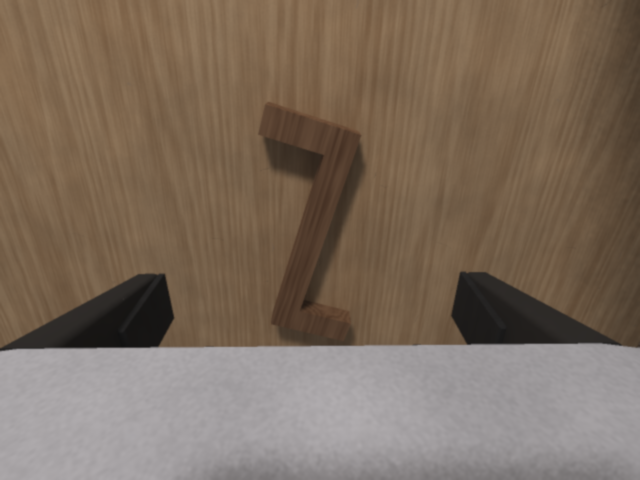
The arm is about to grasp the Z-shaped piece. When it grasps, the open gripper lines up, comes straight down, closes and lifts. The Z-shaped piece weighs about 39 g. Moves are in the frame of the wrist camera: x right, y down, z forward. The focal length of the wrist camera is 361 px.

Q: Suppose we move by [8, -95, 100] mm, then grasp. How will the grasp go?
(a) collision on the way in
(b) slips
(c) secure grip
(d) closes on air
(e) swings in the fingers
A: b

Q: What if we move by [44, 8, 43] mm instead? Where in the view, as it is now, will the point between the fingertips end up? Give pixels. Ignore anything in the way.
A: [416, 298]

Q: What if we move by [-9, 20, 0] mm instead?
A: [284, 357]

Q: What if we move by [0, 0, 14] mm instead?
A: [314, 289]

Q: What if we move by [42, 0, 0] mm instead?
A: [446, 294]

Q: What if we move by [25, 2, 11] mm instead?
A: [387, 296]

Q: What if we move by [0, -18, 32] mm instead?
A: [315, 239]

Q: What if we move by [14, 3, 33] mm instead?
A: [349, 290]
